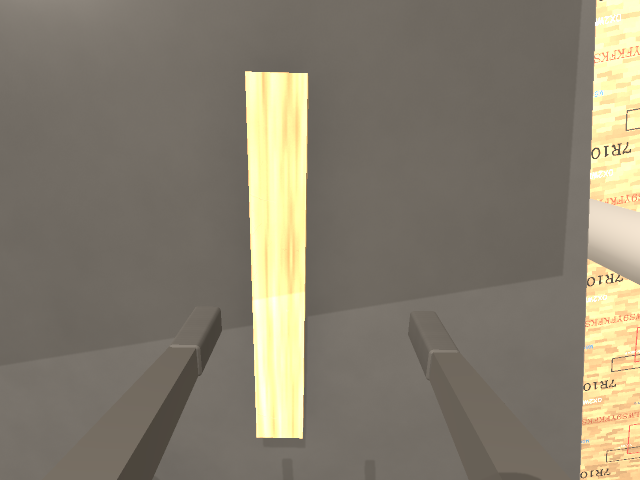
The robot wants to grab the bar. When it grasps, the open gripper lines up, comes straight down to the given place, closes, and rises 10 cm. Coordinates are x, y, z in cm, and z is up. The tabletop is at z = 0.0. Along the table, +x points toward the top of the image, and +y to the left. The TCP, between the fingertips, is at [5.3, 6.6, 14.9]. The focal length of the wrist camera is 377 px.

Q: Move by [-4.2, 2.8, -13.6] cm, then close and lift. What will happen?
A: It's held firmly, and lifts cleanly.

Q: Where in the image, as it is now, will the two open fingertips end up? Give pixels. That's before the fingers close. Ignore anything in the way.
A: [235, 275] and [317, 277]
